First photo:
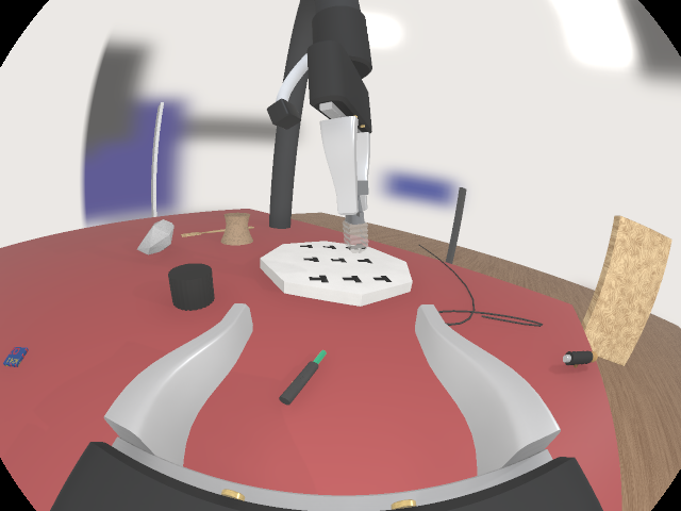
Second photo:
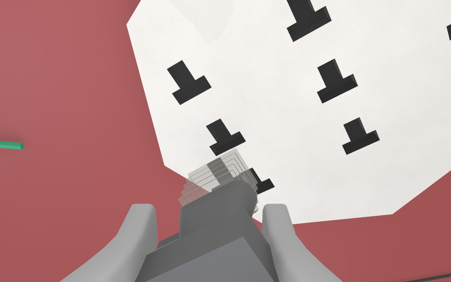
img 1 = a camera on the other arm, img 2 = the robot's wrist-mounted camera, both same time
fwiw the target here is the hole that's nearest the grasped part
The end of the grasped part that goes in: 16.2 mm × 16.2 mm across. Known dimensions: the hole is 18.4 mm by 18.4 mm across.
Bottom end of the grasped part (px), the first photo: (356, 252)
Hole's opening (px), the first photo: (351, 278)
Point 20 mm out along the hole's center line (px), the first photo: (353, 260)
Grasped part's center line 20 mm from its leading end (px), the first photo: (355, 233)
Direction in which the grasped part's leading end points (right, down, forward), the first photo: [0.07, 0.94, 0.34]
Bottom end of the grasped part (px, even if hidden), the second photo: (224, 169)
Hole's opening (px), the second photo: (222, 135)
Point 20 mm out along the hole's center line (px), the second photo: (221, 156)
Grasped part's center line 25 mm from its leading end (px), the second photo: (219, 198)
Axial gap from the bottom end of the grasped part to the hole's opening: 29 mm
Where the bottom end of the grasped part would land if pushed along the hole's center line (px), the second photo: (224, 138)
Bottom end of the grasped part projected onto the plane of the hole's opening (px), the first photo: (353, 278)

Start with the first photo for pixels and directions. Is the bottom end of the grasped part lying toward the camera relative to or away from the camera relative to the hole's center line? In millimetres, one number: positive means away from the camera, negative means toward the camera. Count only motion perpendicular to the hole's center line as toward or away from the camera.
1

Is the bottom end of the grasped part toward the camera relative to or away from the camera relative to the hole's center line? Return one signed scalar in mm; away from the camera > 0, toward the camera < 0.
1

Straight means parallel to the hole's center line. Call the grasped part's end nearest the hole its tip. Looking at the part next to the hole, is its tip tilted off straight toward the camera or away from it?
Its tip is tilted off away from the camera.

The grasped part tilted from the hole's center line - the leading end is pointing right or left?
Right

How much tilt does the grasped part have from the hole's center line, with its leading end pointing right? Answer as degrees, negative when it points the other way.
10

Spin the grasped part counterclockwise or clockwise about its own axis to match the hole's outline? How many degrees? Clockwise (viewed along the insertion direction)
2° clockwise

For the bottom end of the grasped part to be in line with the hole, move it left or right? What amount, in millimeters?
2 mm left
